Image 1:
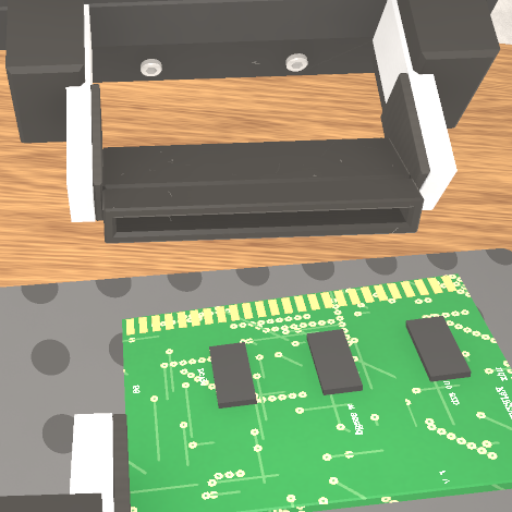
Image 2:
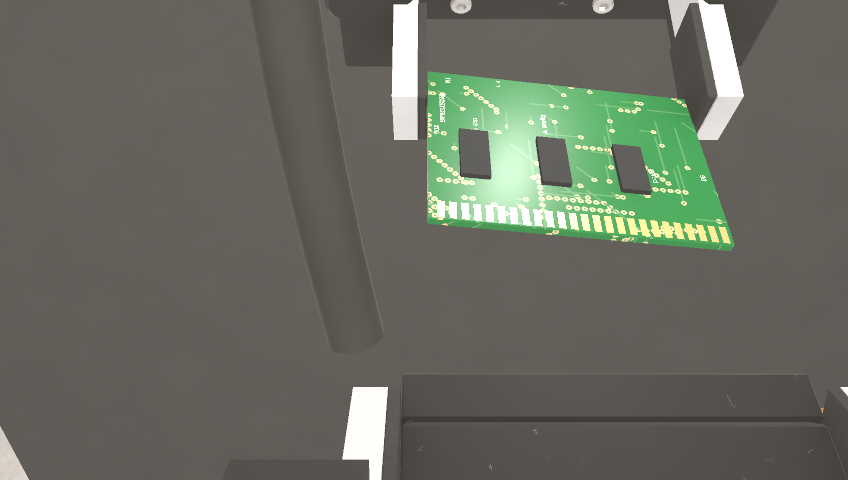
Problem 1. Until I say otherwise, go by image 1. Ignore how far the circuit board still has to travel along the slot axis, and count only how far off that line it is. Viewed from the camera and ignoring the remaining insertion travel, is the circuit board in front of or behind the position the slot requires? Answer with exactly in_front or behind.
in_front
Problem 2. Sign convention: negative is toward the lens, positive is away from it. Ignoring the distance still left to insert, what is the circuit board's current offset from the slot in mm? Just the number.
-3.4
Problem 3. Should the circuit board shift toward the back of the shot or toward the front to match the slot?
Toward the back
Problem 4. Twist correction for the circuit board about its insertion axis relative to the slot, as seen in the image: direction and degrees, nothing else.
clockwise 8°
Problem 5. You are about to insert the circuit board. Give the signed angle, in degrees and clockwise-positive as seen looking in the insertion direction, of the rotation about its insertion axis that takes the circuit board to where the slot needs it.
+8°
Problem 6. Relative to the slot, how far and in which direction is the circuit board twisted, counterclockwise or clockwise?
It's twisted 8° counterclockwise.
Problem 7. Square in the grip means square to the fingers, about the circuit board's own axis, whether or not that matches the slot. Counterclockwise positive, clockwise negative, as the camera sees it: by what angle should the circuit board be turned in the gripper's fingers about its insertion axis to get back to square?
-8°
